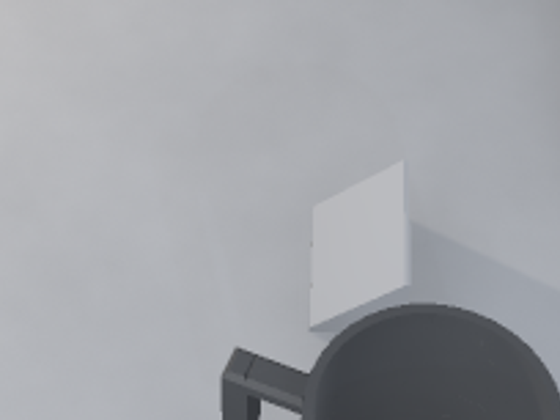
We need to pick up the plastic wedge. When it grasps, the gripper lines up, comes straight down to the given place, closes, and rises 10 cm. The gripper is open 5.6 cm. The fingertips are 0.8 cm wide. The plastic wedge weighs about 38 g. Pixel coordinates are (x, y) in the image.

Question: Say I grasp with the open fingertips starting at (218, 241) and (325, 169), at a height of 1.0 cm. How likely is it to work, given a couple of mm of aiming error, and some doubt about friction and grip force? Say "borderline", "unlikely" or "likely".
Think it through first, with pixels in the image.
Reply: Way in: clear.
Between the pads: nothing. They close 0.8 cm to the side of it.
Answer: unlikely
